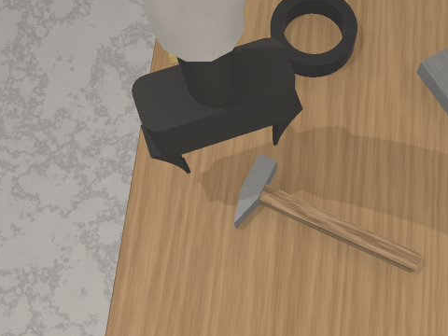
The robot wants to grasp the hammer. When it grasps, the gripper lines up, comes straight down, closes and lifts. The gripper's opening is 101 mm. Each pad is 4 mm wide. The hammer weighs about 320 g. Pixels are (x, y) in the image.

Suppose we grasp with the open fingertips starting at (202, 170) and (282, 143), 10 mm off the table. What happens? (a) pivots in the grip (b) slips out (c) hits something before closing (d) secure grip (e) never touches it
e
